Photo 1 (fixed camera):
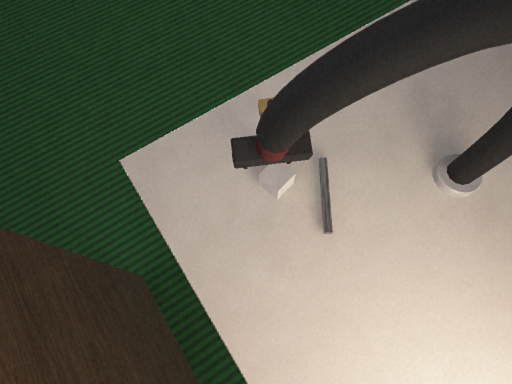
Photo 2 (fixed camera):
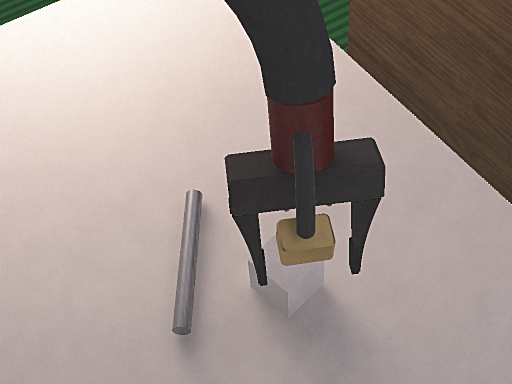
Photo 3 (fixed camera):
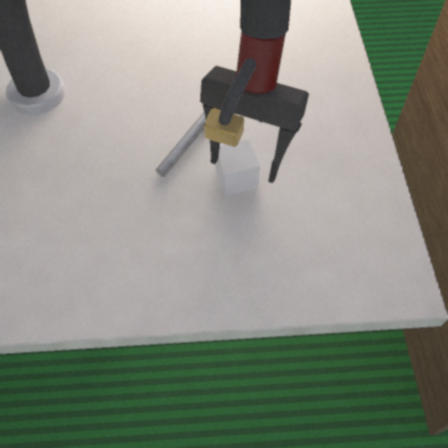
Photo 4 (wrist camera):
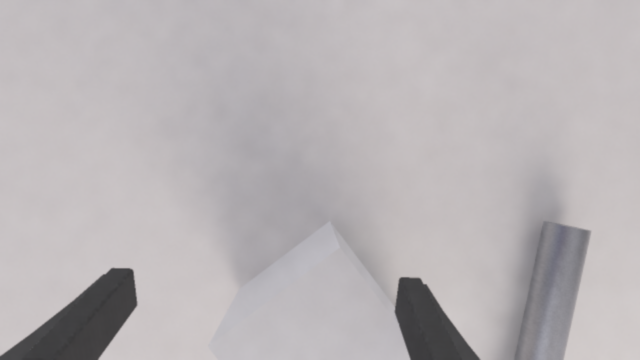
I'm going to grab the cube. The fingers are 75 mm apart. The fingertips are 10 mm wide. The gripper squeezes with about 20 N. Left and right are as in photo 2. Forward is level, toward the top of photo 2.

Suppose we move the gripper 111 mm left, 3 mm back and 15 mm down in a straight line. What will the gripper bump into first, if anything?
The cube
